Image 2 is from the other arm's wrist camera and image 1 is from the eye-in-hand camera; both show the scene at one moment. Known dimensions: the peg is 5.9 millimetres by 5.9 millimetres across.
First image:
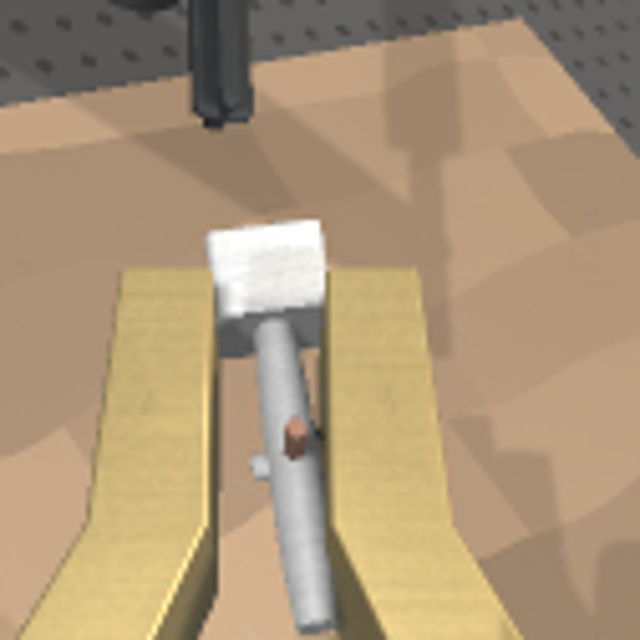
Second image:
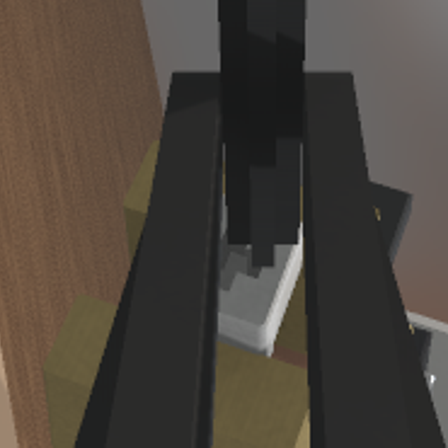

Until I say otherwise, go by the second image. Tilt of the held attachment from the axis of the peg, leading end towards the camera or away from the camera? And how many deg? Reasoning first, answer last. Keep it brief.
Leading end at (229, 255)
20 mm back along its center line: (232, 333)
If it were straight, that would be at (232, 351)
The difference has a component of 17.1 px away from the camera
At about 9.59 px/mm, that's 17.1 / 9.59 = 1.8 mm
Its rear end leans asin(1.8 / 20) = 5° that way, so its leading end points towards the camera
Final answer: Towards, 5°

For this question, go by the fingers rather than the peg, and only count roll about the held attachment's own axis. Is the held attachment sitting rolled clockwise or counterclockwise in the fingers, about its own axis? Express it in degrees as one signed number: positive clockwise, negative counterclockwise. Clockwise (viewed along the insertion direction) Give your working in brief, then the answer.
Across its leading end, its midline runs from (173, 236) to (286, 275)
Square in the fingers, that would run from (173, 235) to (286, 275)
So it's rolled about 0°
Final answer: 0

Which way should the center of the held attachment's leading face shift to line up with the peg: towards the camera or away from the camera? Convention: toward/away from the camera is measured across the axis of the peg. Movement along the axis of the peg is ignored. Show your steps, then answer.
The second image: leading end at (229, 255), peg at (263, 238)
The first image: leading end at (262, 249), peg at (222, 119)
Let g be the gap along the axis, d the offset away from the second image's camera, and s the offset to the right in the second image
s ≈ -3.0 mm
In the second image it looks 1.5 mm out along the axis: 0.47 g - 0.88 d - 0.02 s = 1.5
In the first image it looks 12.4 mm out along the axis: 0.84 g + 0.2 d - 0.51 s = 12.4
Solving: g = 11.8 mm, d = 4.7 mm
Final answer: Towards

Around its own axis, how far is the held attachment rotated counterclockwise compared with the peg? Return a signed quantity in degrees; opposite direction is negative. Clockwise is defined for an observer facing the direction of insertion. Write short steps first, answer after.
Across its leading end, its midline runs from (173, 236) to (286, 275)
Matched to the peg, that would run from (168, 255) to (289, 255)
So it's rolled about 20° counterclockwise
Final answer: 20
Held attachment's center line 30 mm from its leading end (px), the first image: (306, 552)
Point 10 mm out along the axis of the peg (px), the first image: (226, 211)
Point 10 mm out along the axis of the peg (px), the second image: (263, 293)
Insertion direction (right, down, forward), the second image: [0.00, -0.66, -0.75]
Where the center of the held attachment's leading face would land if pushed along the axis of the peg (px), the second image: (226, 189)
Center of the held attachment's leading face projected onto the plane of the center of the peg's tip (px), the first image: (256, 143)
